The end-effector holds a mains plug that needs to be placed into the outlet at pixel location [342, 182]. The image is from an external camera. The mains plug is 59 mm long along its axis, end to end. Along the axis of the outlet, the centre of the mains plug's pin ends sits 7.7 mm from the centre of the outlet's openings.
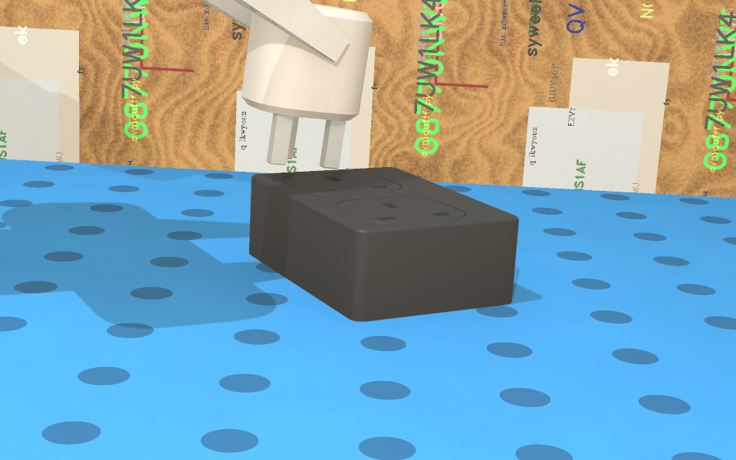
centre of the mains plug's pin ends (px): (292, 160)
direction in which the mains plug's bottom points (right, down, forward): [-0.15, 0.97, 0.19]
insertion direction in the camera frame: [-0.05, 0.97, 0.24]
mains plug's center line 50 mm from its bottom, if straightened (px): (297, 27)
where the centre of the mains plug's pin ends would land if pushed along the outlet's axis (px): (291, 180)

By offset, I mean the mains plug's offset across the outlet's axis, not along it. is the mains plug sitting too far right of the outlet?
no

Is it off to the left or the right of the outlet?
left

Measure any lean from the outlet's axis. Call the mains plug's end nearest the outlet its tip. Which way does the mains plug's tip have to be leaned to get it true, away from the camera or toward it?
Away

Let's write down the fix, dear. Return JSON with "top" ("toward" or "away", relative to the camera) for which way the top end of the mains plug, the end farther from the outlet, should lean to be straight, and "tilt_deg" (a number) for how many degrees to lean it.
{"top": "toward", "tilt_deg": 3}

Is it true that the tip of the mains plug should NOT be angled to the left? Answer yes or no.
yes

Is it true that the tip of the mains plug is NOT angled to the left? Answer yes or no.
no
